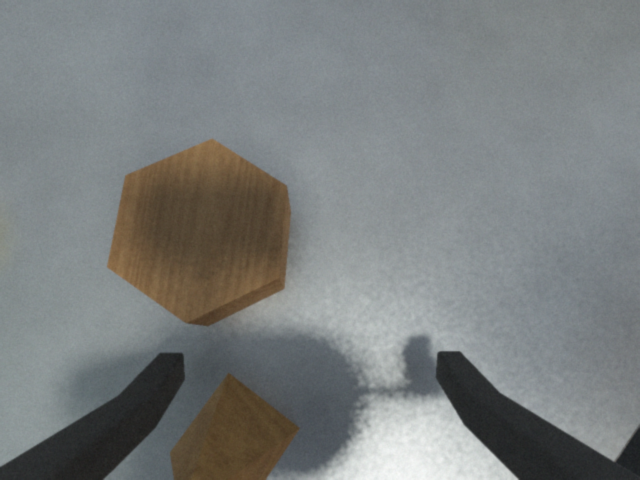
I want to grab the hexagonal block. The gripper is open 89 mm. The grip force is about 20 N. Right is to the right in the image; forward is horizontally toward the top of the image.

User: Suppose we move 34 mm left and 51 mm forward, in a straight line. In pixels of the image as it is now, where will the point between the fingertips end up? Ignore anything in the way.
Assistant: [222, 227]

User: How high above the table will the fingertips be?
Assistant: 24 mm

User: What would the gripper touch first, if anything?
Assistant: The hexagonal block

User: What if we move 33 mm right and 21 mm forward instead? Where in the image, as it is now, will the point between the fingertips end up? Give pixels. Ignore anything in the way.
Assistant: [402, 306]

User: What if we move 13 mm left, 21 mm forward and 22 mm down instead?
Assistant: [279, 309]
